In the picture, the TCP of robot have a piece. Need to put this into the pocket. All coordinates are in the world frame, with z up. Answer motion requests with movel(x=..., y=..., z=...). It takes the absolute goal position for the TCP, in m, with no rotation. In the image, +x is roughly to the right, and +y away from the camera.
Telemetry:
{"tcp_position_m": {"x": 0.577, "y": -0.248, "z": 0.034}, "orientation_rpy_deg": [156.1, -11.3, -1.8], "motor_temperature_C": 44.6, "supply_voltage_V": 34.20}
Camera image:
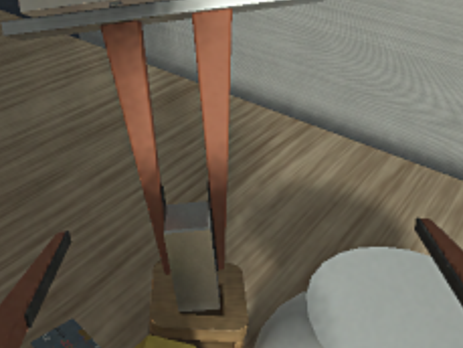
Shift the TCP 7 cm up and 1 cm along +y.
movel(x=0.577, y=-0.238, z=0.104)
